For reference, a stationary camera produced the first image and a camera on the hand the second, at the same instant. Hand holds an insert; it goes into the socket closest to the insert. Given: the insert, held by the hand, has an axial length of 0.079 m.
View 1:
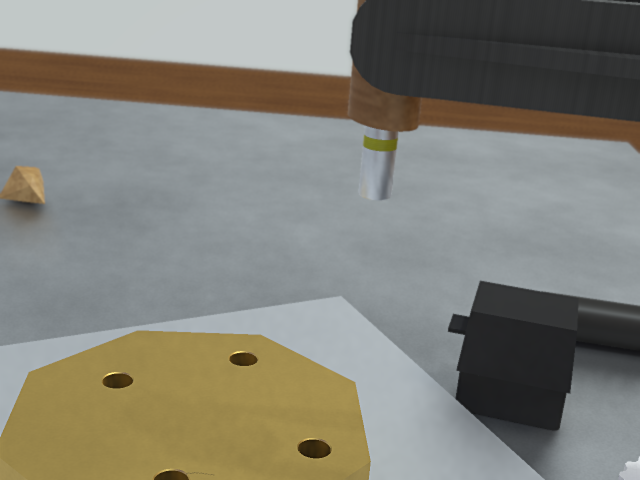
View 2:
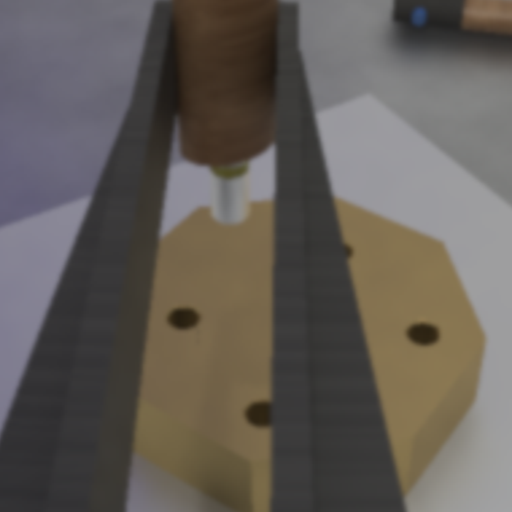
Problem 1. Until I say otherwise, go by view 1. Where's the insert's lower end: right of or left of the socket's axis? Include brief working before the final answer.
Lower end at (374, 194), socket at (314, 447)
Gap along the axis ≈ 64.5 mm
Pushed straight in, it lands at (347, 465)
Its miss has a component of 34.0 px right
Scale that way ≈ 4.39 px/mm
Offset = 34.0 / 4.39 = 7.7 mm
Answer: Right
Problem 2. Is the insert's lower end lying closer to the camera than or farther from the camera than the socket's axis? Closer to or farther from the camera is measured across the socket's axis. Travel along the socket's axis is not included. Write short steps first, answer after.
View 1: lower end at (374, 194), socket at (314, 447)
View 2: lower end at (230, 212), socket at (262, 413)
Let g be the gap along the axis, d the offset away from view 1's camera, and s the offset to the right in view 1
s ≈ 7.8 mm
In view 1 it looks 50.0 mm out along the axis: 0.82 g + 0.57 d - 0.01 s = 50.0
In view 2 it looks -5.1 mm across the axis (right is positive): 1.0 d + 0.03 s = -5.1
Solving: g = 64.8 mm, d = -5.3 mm
Answer: Closer
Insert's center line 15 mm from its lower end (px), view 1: (382, 121)
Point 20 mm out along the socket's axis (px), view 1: (321, 372)
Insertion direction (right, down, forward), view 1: [-0.07, 0.92, 0.37]
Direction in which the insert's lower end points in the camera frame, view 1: [-0.07, 0.92, 0.37]
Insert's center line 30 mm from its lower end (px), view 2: (227, 66)
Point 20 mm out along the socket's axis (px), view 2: (261, 351)
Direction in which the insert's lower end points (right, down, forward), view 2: [-0.05, 0.87, 0.49]
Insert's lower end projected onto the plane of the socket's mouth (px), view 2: (239, 441)
